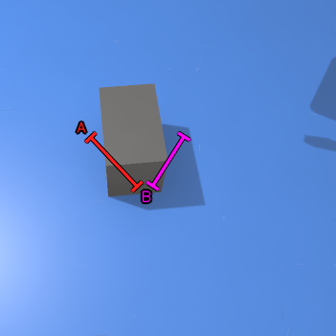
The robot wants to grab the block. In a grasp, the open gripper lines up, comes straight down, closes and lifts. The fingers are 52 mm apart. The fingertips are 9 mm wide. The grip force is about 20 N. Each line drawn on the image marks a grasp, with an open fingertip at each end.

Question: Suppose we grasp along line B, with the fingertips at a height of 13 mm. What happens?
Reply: A finger hits the block on the way in.
